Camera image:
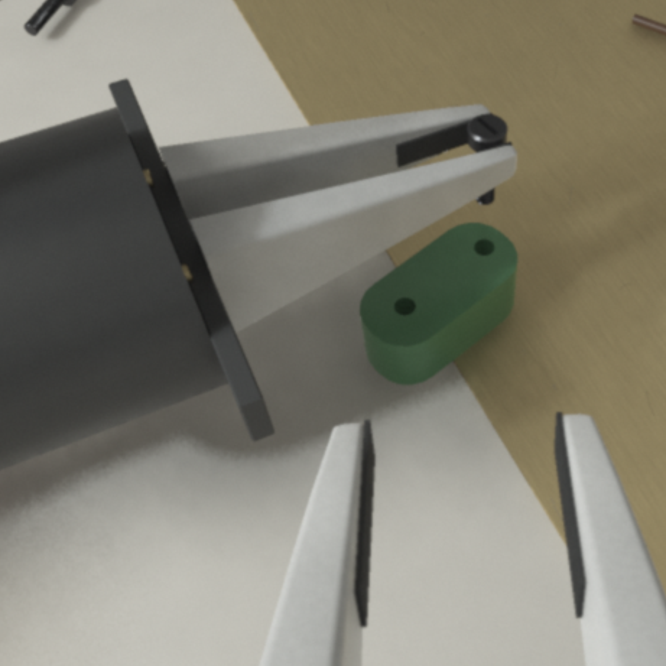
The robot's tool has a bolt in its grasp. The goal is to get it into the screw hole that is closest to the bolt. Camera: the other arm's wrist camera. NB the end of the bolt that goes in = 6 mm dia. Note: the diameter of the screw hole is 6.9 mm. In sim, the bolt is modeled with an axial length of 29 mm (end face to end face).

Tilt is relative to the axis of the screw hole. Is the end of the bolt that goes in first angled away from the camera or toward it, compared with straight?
toward
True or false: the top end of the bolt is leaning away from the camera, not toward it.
True
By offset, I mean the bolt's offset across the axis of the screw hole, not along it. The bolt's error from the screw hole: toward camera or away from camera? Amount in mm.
Toward camera, 1.0 mm.
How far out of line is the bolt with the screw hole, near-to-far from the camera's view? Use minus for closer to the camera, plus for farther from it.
-1.0 mm
